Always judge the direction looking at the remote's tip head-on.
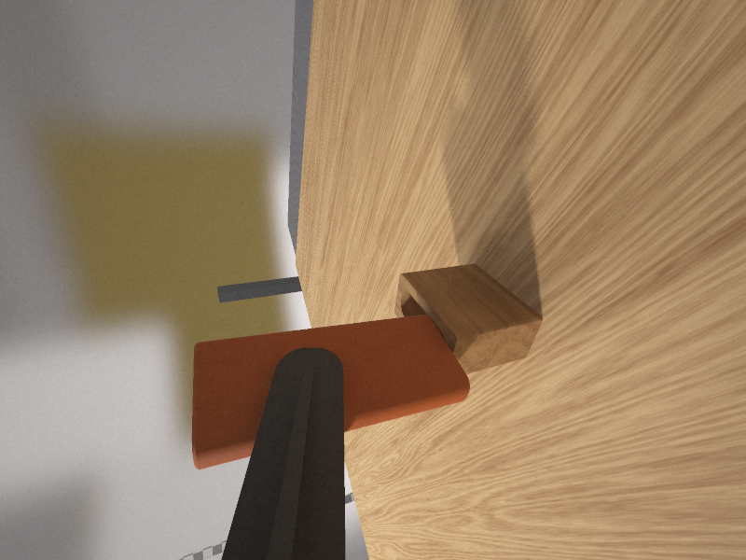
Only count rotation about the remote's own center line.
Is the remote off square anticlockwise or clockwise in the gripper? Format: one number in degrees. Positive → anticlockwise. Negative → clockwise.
9
